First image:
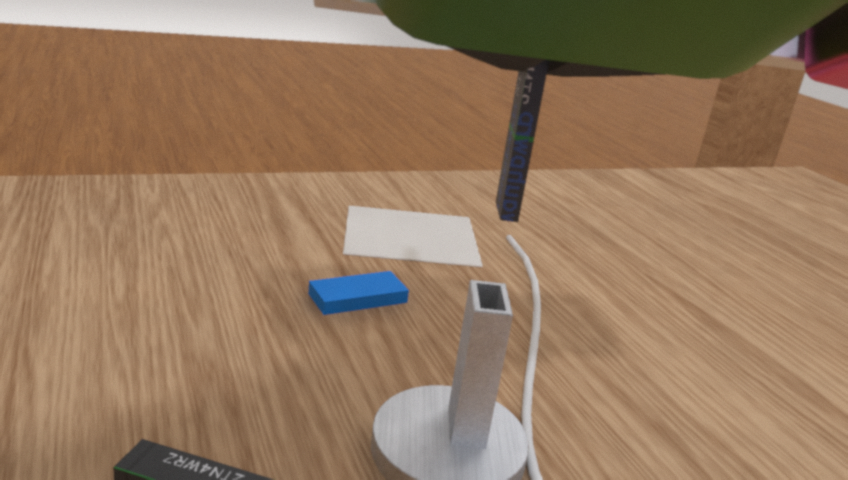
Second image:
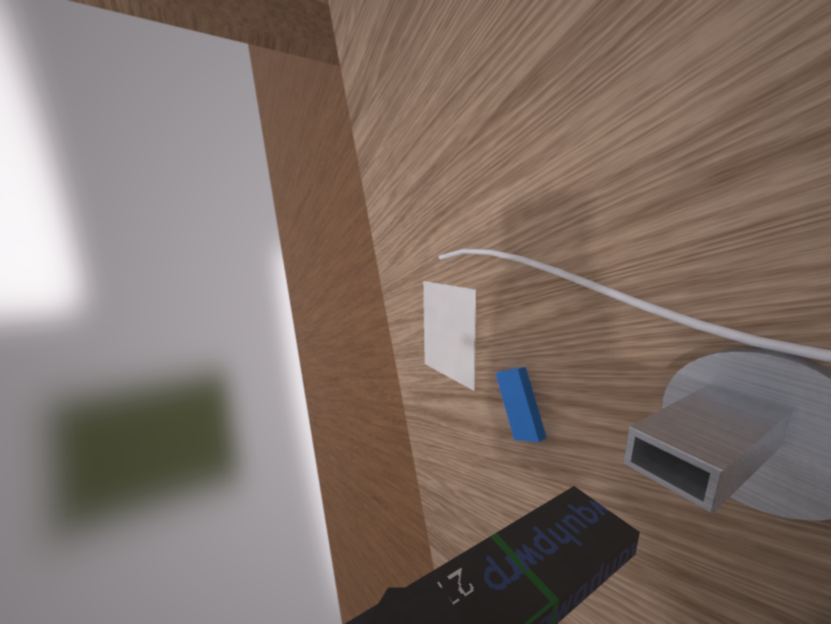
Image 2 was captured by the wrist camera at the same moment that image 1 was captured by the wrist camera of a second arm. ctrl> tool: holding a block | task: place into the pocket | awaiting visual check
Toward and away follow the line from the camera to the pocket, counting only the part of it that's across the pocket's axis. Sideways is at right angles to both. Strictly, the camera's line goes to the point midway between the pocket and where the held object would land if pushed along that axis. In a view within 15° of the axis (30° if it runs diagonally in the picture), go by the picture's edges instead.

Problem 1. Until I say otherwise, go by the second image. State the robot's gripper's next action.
It's lined up and straight, so guide it straight in.

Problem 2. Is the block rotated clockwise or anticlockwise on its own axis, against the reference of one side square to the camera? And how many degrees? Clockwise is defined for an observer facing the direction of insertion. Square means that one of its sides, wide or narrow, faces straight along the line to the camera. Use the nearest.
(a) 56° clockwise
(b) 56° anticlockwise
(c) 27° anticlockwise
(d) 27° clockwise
c

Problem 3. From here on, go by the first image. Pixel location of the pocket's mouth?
[490, 296]

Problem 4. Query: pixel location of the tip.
[506, 212]

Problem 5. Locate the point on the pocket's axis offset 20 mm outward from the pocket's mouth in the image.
[500, 245]

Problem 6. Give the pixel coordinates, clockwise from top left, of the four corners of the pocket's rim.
[476, 282], [500, 285], [506, 311], [480, 308]

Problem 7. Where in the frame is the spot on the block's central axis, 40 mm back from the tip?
[527, 95]

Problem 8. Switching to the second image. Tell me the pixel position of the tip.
[603, 517]

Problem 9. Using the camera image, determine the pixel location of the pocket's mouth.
[666, 467]

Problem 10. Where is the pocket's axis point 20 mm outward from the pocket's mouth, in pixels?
[629, 493]

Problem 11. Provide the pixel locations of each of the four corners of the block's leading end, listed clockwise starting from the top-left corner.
[574, 485], [640, 531], [636, 553], [572, 505]

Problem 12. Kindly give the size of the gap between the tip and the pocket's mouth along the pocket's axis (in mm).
32.7 mm

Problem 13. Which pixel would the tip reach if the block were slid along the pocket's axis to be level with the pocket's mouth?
[669, 469]

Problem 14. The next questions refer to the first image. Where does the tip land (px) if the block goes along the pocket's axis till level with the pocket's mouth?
[490, 297]
